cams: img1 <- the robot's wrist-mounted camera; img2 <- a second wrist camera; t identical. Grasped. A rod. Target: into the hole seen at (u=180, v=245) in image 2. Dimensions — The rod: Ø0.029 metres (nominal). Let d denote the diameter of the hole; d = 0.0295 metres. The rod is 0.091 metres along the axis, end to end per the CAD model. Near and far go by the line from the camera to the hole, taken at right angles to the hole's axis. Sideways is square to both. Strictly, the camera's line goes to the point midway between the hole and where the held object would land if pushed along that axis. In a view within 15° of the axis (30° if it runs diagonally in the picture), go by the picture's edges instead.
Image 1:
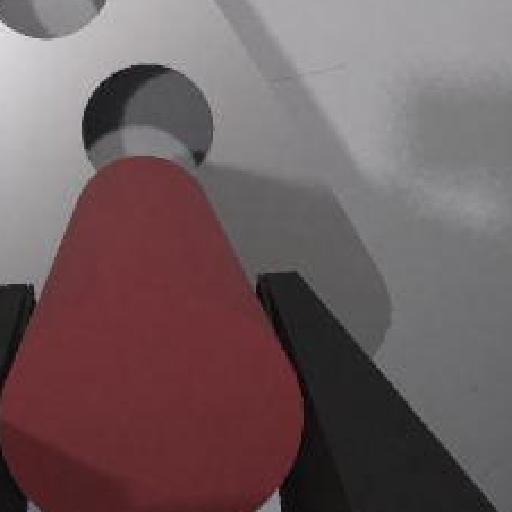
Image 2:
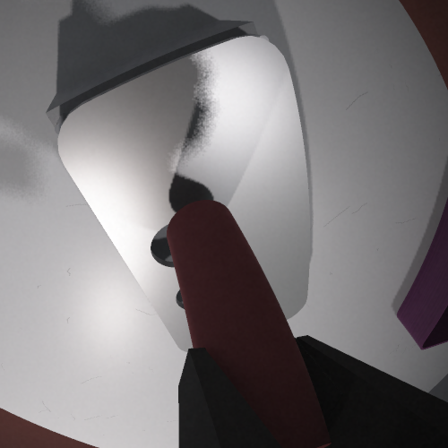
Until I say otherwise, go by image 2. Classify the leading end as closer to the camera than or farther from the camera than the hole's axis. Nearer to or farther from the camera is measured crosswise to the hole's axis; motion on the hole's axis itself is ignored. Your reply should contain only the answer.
Closer

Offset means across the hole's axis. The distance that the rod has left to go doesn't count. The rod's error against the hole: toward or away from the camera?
Toward
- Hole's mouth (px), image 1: (147, 130)
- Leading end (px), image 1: (142, 223)
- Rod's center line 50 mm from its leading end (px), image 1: (146, 298)
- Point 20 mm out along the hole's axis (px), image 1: (149, 140)
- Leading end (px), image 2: (200, 229)
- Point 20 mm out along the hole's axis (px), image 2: (189, 275)
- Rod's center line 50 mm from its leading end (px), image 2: (238, 332)
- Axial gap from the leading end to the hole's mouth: 12.1 mm
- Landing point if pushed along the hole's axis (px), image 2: (193, 213)
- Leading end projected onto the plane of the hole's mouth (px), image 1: (142, 211)

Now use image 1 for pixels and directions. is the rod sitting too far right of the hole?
no
